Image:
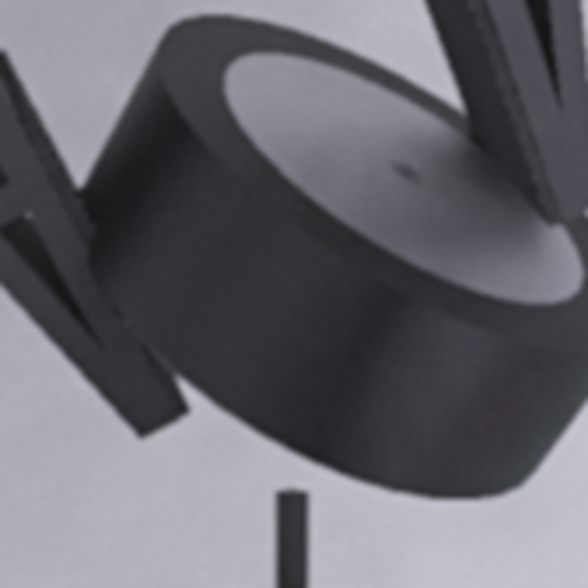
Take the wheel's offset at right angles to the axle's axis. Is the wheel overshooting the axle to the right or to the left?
right
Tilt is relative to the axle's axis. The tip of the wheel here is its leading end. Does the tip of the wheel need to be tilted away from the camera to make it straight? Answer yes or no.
no
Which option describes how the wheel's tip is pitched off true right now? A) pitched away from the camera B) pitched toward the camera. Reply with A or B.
A
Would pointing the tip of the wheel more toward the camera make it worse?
No
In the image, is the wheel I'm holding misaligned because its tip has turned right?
No
